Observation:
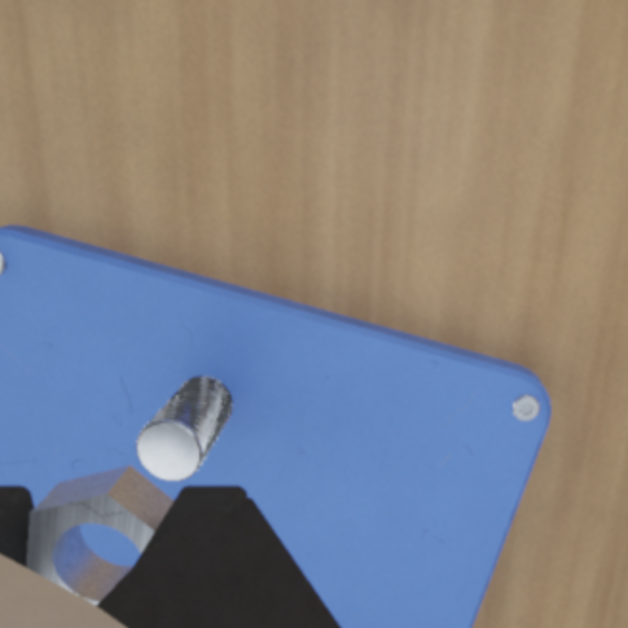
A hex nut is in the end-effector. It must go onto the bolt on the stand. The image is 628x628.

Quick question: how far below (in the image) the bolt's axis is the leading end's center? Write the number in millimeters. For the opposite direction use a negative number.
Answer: 1.7

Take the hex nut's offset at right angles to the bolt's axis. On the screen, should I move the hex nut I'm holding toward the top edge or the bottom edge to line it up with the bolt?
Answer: top

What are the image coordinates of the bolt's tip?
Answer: [168, 452]

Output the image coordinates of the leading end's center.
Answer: [122, 529]

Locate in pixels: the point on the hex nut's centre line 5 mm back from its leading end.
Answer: [109, 549]

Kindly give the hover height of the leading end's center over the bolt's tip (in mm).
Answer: 22.3

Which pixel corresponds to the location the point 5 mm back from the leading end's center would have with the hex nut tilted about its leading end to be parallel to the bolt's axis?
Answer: [108, 548]

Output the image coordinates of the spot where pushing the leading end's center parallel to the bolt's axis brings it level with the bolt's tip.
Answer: [170, 462]
